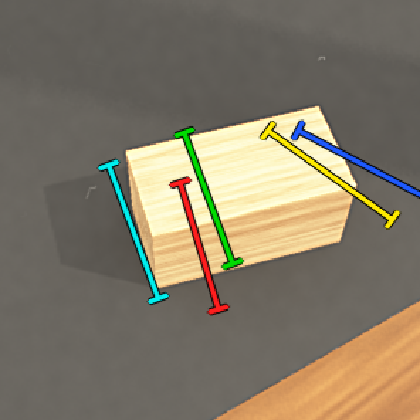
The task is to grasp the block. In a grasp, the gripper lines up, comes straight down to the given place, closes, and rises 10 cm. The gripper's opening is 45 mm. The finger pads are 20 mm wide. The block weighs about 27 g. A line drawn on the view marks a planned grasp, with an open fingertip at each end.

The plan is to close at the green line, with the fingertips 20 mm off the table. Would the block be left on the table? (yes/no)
no
